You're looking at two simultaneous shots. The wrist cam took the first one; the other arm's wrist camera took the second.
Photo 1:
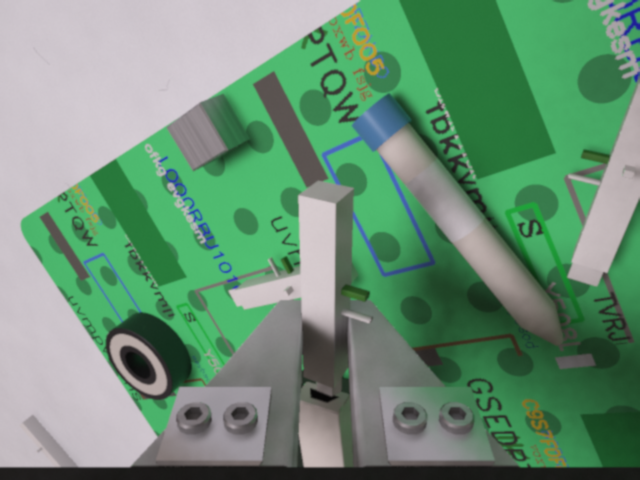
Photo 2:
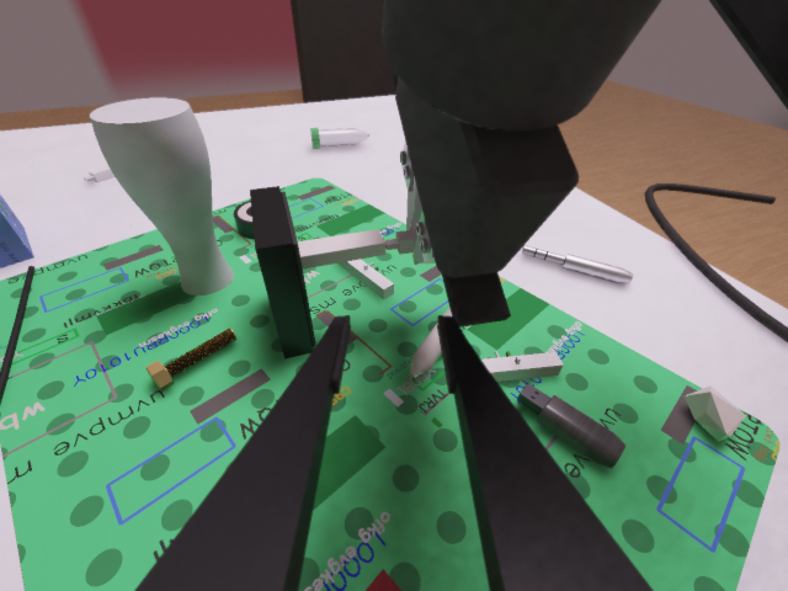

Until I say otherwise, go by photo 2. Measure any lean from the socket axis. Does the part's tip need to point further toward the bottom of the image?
Yes

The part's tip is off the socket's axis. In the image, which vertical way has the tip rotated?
Up

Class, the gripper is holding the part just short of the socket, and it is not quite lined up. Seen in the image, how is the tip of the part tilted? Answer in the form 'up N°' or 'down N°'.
up 3°

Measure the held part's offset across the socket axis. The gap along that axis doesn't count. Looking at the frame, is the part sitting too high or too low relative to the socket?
Too low

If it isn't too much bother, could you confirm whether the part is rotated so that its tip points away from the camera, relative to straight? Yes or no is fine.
Yes
